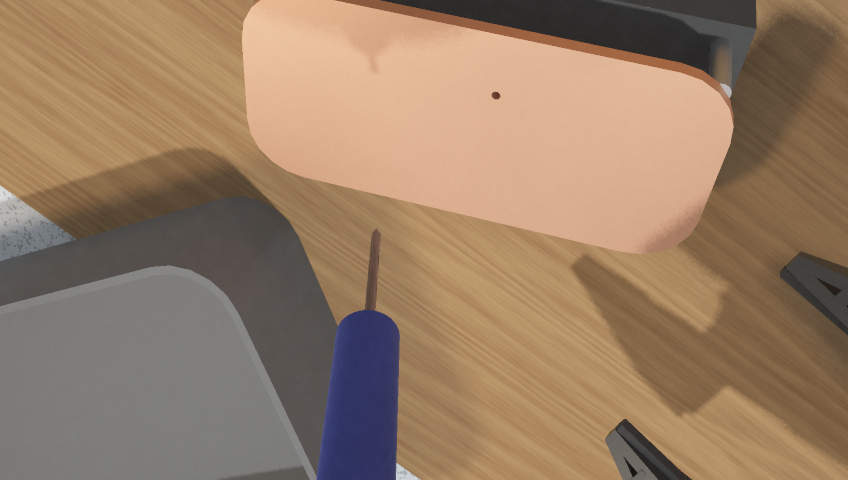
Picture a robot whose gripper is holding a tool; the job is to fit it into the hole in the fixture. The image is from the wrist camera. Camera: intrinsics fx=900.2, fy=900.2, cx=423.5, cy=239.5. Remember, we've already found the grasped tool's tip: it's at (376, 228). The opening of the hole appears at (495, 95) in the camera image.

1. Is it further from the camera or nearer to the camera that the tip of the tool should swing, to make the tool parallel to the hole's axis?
Nearer

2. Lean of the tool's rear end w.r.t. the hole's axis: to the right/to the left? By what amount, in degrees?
Right, 10°

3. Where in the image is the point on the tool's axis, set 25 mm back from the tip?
(371, 297)

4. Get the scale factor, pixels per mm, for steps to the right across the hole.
4.3

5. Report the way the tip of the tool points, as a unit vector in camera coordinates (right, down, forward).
[-0.01, -0.48, 0.88]

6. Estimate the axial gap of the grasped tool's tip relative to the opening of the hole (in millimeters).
52.0 mm

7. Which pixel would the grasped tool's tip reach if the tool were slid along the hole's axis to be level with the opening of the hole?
(439, 84)

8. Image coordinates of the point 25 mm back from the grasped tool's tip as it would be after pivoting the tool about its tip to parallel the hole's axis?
(336, 321)

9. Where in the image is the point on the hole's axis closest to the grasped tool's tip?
(444, 243)
